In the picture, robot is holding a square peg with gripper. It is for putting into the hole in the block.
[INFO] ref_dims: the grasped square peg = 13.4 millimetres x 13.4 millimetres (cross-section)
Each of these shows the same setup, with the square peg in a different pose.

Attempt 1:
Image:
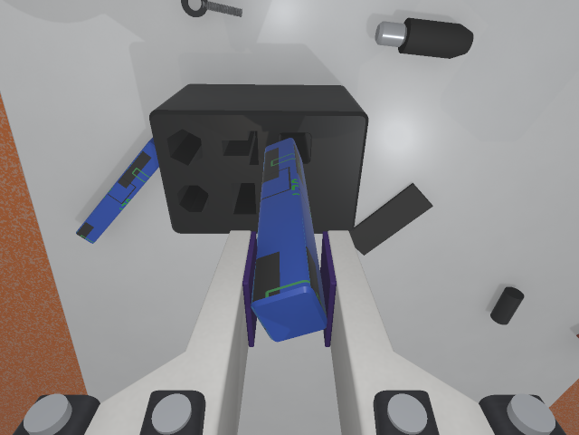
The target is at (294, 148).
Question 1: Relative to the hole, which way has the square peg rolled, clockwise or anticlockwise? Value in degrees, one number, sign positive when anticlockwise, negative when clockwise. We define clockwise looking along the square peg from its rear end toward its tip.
21
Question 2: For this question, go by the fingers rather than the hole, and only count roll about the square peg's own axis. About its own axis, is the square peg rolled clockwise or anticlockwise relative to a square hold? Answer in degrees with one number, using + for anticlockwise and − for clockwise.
21
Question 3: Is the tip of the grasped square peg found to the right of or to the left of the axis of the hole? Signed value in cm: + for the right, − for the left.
-0.49
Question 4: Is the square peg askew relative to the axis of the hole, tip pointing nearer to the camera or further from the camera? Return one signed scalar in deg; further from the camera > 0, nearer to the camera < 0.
0
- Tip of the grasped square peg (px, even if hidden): (283, 155)
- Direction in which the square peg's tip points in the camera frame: [-0.03, -0.53, 0.85]

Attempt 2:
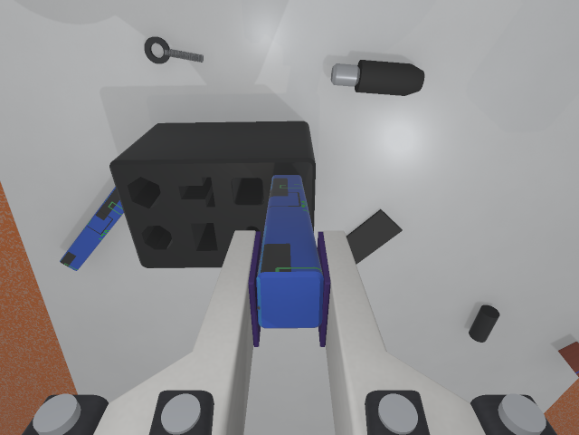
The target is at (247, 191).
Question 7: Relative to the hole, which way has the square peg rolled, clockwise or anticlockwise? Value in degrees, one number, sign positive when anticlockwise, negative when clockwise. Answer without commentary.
-1
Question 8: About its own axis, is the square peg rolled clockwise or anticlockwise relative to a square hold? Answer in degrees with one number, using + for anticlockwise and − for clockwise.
0
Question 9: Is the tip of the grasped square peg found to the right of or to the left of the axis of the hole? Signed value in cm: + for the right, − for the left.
1.76
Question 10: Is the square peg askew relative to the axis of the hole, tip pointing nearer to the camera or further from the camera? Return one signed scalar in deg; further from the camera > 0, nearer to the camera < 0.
12
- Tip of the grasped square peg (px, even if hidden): (286, 188)
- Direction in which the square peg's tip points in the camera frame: [-0.02, -0.33, 0.94]

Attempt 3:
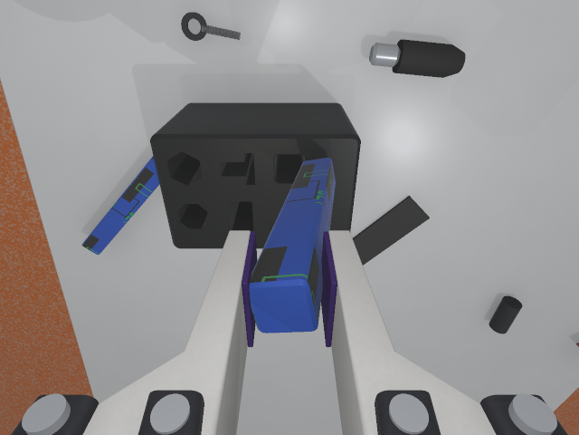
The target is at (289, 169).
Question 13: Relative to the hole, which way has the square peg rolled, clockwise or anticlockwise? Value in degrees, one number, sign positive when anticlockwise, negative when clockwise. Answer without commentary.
12
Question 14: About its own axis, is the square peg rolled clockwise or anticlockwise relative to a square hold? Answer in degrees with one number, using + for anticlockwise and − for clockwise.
12
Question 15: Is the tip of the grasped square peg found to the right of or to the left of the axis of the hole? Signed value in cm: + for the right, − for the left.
1.30
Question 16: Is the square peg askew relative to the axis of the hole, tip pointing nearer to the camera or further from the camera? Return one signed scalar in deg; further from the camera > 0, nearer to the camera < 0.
7
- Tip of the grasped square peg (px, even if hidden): (319, 173)
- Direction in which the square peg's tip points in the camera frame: [0.16, -0.43, 0.89]

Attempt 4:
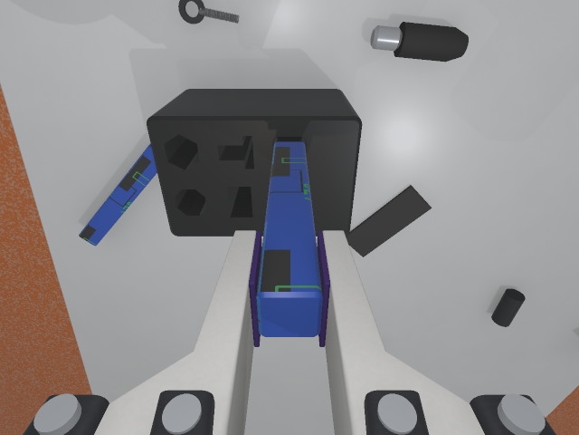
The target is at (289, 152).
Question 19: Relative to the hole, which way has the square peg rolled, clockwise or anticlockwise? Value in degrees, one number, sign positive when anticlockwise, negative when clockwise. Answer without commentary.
0
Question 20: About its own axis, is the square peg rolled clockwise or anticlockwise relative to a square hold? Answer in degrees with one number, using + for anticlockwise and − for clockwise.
0
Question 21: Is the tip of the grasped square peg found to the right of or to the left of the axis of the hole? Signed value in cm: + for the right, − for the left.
0.00
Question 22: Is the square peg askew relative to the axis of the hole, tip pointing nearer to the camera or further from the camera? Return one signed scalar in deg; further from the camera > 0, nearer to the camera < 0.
0
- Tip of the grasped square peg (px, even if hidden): (289, 155)
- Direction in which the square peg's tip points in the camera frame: [0.00, -0.53, 0.85]

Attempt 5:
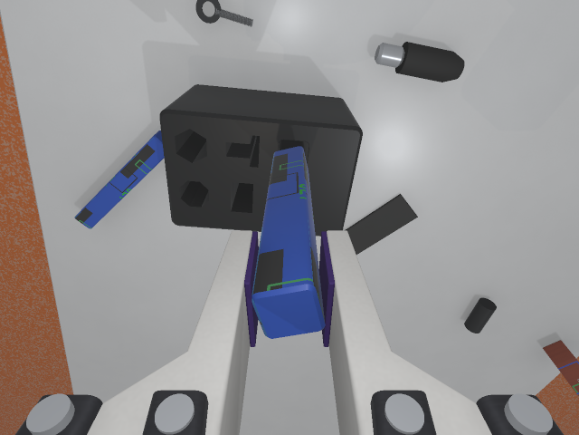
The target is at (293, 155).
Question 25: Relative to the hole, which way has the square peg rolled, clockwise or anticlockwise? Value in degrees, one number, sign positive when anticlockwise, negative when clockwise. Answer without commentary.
19
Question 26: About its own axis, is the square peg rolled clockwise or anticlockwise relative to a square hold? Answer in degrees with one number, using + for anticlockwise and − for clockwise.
14
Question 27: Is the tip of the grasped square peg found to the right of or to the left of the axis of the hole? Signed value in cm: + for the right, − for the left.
-0.09
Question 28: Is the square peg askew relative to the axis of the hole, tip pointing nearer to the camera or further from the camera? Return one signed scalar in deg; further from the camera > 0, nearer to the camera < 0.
3
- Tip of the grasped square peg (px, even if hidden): (291, 162)
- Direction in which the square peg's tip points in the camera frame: [0.01, -0.49, 0.87]

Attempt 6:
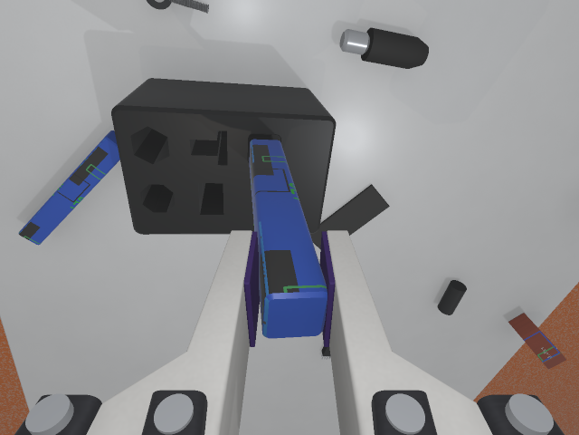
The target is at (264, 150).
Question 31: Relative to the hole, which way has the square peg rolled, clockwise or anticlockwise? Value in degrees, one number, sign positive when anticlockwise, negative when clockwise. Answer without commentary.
0
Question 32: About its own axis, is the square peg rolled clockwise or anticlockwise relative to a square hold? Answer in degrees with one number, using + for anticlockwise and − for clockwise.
-5
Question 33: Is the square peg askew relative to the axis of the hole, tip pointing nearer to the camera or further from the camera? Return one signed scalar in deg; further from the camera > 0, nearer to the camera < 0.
0
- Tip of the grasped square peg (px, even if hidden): (264, 153)
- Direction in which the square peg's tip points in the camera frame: [-0.13, -0.53, 0.84]

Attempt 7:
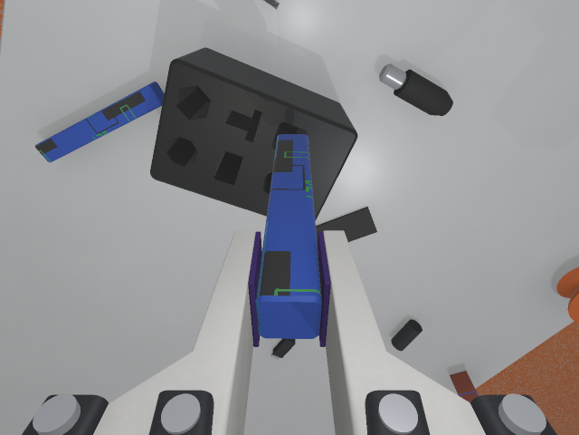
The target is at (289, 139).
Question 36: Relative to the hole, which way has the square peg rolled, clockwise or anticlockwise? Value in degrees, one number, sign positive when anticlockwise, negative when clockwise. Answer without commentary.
21
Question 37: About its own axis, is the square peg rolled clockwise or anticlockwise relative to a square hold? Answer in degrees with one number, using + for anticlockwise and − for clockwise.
0
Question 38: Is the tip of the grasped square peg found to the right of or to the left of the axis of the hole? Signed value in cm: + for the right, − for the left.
0.14
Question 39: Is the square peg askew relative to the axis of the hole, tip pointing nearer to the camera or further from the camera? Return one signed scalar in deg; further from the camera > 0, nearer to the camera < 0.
-3
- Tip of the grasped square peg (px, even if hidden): (292, 148)
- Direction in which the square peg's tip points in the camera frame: [0.02, -0.56, 0.83]
